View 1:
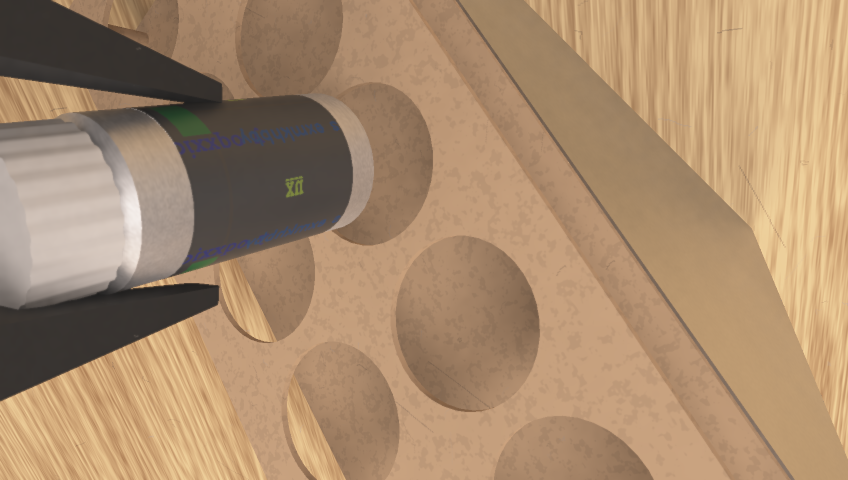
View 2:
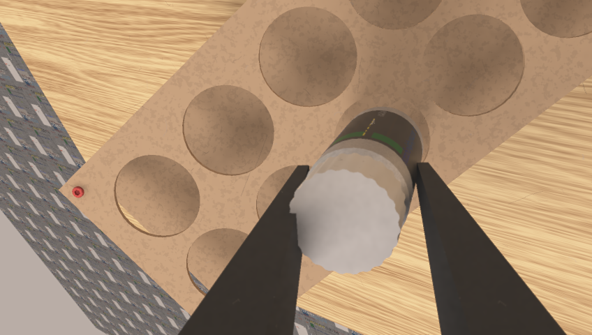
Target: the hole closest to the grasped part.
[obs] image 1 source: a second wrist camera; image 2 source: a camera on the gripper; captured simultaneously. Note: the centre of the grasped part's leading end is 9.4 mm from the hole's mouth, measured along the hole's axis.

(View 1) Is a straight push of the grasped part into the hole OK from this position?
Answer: No. Tilt the grasped part's rear end 10.9 deg toward the top of the picture, pivoting on its leading end. Then push it straight in.
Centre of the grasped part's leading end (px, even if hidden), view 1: (328, 161)
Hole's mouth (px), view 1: (366, 164)
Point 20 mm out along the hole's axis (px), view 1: (293, 157)
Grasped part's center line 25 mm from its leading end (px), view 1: (223, 180)
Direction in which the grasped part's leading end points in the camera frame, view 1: [0.58, -0.21, 0.79]
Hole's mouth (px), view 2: (381, 141)
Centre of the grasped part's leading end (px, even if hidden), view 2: (383, 144)
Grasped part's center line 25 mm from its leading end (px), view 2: (370, 168)
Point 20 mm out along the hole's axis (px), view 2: (385, 158)
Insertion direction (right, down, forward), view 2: [0.09, -0.31, 0.95]
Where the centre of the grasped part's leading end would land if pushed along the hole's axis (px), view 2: (381, 137)
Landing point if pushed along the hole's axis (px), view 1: (360, 164)
